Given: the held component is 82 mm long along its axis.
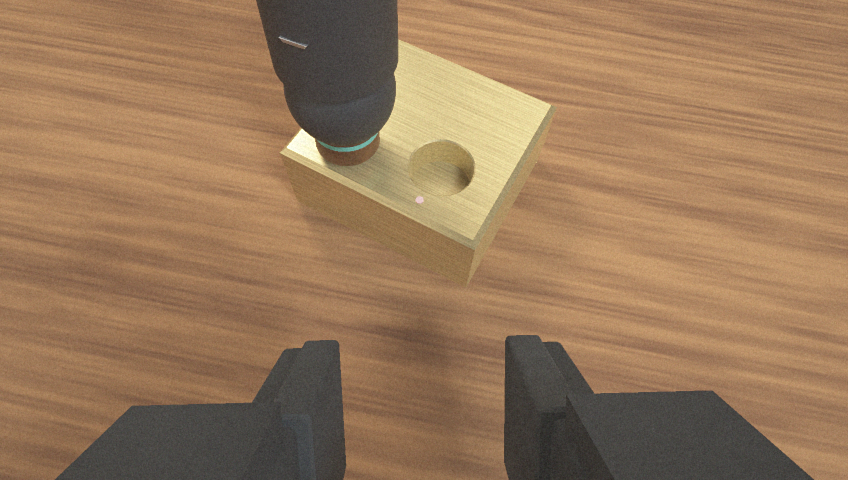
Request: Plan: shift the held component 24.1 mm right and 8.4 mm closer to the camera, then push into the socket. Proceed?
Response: Not yet. Tilt the held component's top 4 degrees closer to the camera, pivoting on its lower end. Then make that move, and slide it straight in.
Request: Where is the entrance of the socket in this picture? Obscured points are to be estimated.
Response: (441, 166)
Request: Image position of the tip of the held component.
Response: (348, 142)
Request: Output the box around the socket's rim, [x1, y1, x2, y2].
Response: [409, 140, 474, 194]
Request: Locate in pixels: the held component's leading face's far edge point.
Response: (348, 119)
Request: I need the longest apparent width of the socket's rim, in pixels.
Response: 65 px
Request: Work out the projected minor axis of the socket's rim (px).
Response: 54 px
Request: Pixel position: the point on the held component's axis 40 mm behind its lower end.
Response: (329, 8)
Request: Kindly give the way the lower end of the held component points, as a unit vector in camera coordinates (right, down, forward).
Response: [-0.03, 0.50, 0.87]
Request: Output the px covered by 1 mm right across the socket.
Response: 3.8
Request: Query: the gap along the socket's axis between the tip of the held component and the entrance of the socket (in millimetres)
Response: 0.8 mm
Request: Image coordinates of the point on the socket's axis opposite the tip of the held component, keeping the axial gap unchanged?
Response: (441, 165)
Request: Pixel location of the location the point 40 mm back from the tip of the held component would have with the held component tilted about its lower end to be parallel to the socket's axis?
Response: (326, 17)
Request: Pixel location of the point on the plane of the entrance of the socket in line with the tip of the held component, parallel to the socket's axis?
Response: (348, 144)
